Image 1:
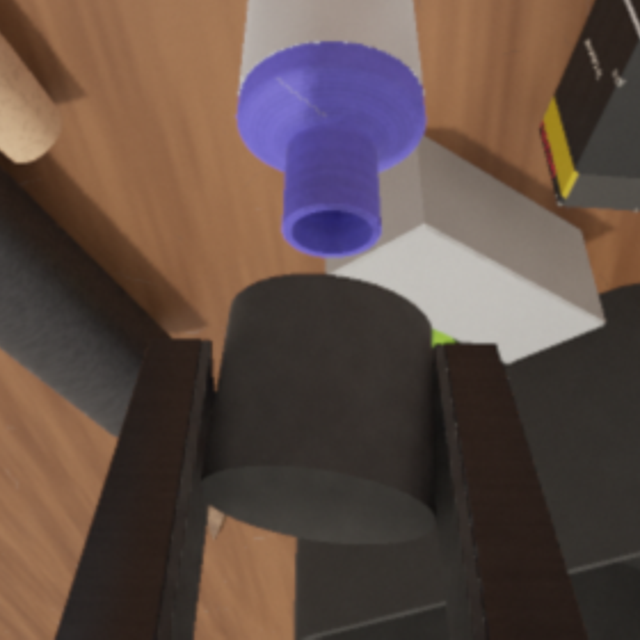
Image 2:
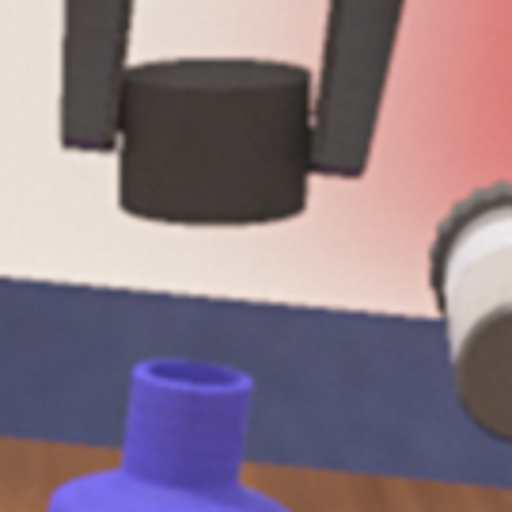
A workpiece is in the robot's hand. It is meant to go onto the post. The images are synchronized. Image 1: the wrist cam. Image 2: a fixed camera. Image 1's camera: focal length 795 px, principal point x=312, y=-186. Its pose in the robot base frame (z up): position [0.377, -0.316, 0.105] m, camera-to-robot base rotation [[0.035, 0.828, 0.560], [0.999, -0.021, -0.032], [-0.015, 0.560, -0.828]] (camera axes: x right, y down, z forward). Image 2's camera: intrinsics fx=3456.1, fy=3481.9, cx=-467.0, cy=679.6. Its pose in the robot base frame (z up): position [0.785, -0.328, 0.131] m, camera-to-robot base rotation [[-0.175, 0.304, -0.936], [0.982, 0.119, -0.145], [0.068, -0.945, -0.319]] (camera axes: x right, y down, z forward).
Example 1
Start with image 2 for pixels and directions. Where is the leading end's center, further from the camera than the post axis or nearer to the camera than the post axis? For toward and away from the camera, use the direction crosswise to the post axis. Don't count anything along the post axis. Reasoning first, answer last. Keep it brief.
Image 2: leading end at x=211, y=208, post at x=193, y=374
Image 1: leading end at x=330, y=320, post at x=331, y=232
Let g be the gap along the axis, d the offset away from image 2's camera, and s the offset to the right in image 2
s ≈ -0.3 mm
In image 2 it looks 15.7 mm out along the axis: 0.98 g + 0.22 d = 15.7
In image 1 it looks 6.8 mm out along the axis: 0.88 g - 0.47 d + 0.01 s = 6.8
Solving: g = 13.6 mm, d = 10.9 mm
Final answer: Further
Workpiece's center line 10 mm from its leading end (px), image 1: x=319, y=461
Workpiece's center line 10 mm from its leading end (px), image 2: x=215, y=102
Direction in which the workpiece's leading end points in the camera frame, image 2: [0.03, 0.94, 0.33]
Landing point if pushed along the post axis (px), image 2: x=193, y=349
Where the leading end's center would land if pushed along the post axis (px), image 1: x=330, y=175
